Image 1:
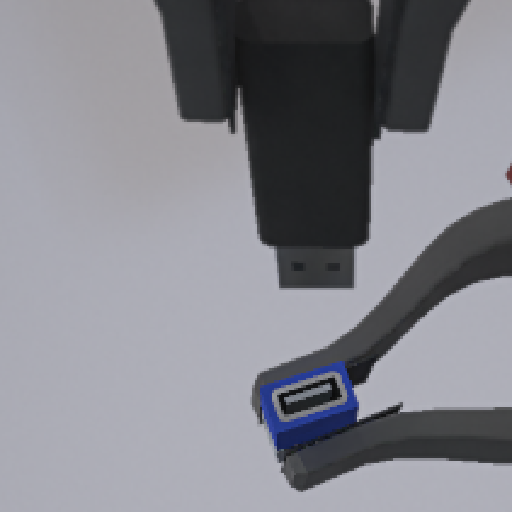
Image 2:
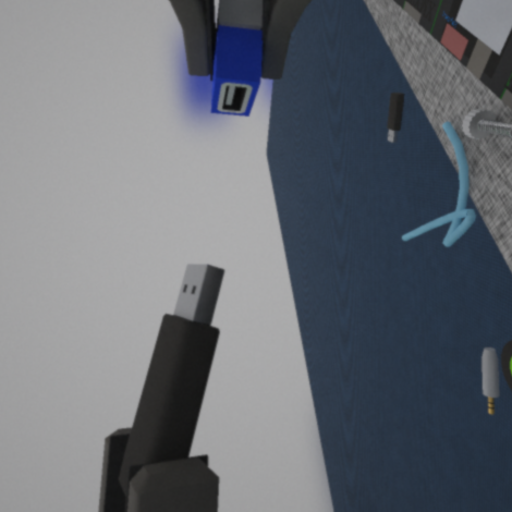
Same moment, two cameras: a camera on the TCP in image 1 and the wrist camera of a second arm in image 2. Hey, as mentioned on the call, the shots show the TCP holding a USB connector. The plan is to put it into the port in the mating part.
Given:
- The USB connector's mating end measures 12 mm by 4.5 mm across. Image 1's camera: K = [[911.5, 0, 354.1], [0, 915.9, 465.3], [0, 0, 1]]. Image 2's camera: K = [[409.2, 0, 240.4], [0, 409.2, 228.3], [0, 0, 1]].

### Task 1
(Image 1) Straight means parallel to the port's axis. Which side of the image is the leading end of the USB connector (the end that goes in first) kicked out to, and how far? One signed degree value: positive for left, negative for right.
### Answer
-4°

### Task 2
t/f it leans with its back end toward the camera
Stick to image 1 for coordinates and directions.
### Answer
false

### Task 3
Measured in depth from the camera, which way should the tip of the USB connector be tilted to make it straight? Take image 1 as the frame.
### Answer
Away from the camera

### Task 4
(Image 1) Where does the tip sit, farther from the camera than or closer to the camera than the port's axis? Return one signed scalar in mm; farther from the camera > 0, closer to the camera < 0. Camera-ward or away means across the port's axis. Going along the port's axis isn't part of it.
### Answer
5.2

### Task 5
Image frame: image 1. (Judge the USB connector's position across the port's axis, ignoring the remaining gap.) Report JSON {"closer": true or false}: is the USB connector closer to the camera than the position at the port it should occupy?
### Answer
{"closer": false}

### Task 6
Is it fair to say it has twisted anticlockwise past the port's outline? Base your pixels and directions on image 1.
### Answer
No

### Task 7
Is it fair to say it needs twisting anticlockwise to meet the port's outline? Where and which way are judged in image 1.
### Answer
Yes
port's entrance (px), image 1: x=309, y=396
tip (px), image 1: x=317, y=278
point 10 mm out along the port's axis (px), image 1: x=310, y=378
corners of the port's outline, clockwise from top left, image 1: x=276, y=394, x=334, y=376, x=342, y=398, x=284, y=417
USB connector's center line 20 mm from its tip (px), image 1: x=312, y=187
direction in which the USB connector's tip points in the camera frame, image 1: [-0.01, 0.44, 0.90]
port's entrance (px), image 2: x=233, y=98
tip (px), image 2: x=205, y=266
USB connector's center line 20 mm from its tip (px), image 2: x=181, y=358
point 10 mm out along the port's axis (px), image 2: x=232, y=137
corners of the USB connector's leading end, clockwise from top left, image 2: x=186, y=263, x=206, y=263, x=226, y=269, x=204, y=268
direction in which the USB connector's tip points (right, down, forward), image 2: [0.24, -0.95, 0.20]
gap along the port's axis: 41.3 mm
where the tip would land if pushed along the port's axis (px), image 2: x=214, y=92
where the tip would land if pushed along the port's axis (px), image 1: x=311, y=372

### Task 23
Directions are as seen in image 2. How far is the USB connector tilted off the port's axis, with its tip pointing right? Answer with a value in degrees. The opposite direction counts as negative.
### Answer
12

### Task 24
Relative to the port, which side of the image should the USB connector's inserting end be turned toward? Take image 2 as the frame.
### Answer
Left

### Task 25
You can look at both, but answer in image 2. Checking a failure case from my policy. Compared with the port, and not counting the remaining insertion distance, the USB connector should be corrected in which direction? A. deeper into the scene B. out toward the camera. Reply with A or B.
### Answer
A
